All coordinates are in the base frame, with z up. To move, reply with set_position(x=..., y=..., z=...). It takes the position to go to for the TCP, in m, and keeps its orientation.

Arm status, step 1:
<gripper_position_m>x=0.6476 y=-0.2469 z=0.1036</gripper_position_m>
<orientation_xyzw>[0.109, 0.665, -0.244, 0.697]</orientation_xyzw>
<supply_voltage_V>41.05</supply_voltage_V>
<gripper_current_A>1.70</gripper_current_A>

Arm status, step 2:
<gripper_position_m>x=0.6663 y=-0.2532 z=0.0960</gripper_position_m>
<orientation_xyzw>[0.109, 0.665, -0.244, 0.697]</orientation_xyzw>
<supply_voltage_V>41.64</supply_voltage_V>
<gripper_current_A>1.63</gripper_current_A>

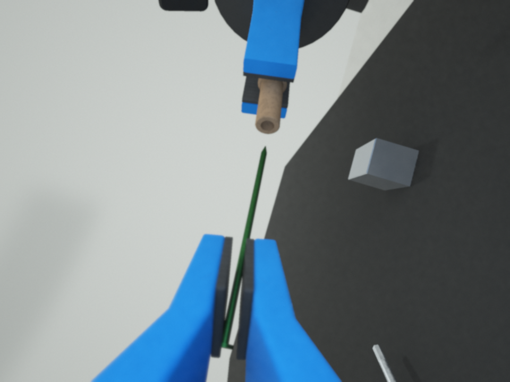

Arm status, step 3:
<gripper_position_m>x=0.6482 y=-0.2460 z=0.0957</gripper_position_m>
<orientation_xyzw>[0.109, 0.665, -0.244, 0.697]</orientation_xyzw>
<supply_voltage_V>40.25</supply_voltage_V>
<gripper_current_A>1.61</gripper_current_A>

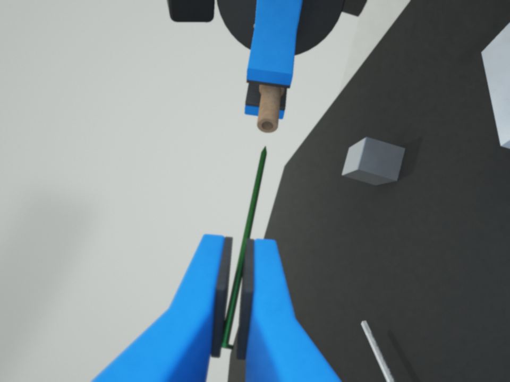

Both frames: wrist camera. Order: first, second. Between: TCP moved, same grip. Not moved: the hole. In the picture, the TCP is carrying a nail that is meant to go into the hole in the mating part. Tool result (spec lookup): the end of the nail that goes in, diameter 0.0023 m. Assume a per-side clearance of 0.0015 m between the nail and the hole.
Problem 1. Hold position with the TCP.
set_position(x=0.6482, y=-0.2460, z=0.0957)
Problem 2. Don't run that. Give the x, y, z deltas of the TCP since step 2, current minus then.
x=-0.0181 y=0.0072 z=-0.0003
